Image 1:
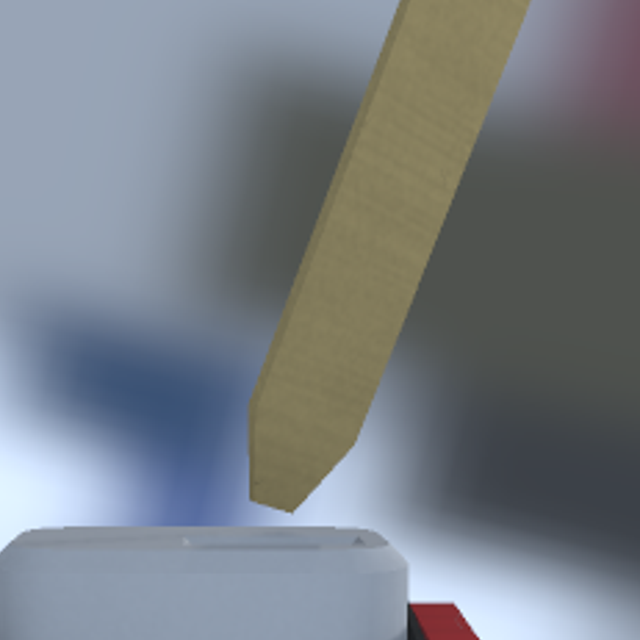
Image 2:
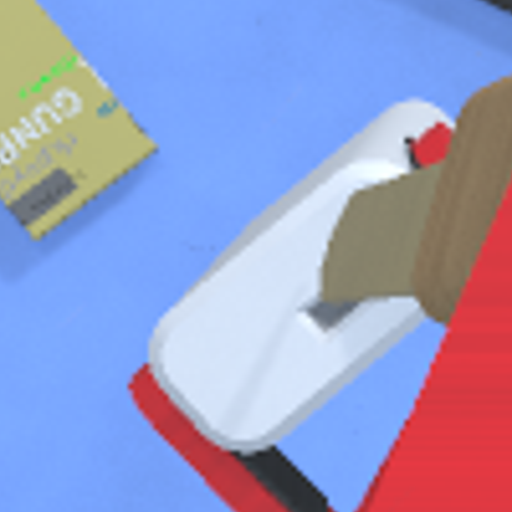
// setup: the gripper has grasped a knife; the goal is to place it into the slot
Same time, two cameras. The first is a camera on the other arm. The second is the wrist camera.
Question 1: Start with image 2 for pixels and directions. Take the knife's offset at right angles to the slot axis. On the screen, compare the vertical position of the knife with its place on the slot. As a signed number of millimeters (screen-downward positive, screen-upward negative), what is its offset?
-4 mm

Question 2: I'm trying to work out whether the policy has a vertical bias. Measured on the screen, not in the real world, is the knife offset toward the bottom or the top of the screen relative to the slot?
Top

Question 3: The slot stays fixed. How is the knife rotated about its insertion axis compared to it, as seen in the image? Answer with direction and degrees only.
counterclockwise 32 degrees

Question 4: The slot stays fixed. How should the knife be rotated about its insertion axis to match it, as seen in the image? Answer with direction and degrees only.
clockwise 32 degrees

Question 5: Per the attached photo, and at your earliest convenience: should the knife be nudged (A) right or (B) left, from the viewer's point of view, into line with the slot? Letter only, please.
A

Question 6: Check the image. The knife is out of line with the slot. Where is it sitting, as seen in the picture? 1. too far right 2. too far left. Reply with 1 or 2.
2

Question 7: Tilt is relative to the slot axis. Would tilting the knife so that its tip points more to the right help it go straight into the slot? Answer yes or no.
yes

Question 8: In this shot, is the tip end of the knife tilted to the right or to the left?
It's tilted to the left.

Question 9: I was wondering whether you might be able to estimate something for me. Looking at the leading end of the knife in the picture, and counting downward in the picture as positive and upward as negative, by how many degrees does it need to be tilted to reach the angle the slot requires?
-12°

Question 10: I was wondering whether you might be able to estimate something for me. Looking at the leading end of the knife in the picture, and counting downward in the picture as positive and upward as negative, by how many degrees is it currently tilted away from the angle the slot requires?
+12°
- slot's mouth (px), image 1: (272, 540)
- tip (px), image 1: (271, 507)
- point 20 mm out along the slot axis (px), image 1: (275, 309)
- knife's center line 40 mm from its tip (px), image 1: (437, 78)
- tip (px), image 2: (329, 250)
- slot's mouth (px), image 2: (362, 284)
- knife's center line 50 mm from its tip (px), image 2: (428, 227)
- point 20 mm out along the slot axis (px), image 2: (343, 321)
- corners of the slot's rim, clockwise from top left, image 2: (304, 314), (401, 233), (420, 255), (324, 335)
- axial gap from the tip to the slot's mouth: 2 mm
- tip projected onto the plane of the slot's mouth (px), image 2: (331, 247)
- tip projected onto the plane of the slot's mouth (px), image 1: (271, 532)
